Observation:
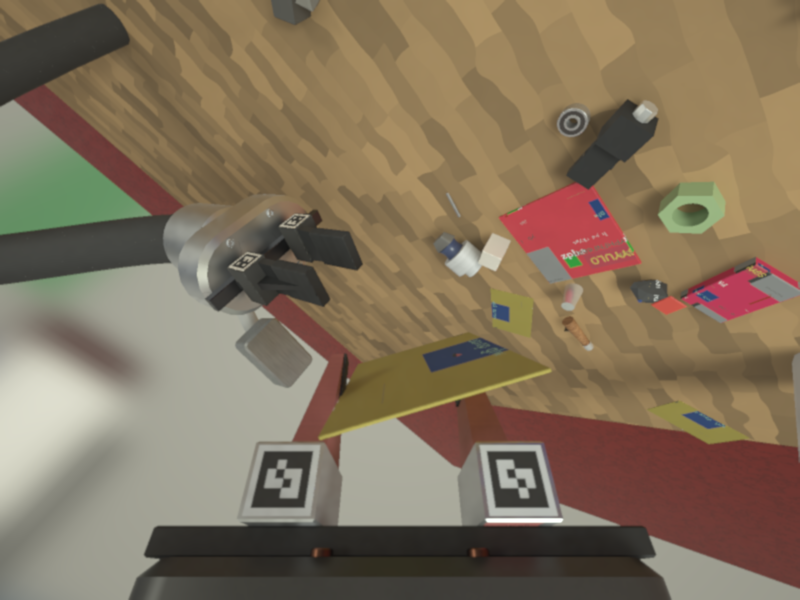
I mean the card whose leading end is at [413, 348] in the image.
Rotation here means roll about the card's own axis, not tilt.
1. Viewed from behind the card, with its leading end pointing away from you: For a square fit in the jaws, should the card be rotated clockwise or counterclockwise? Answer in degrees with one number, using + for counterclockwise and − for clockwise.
-16.1
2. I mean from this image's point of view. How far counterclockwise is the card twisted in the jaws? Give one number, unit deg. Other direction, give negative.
16.1
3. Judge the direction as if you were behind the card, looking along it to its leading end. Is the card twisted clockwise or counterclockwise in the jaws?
Counterclockwise
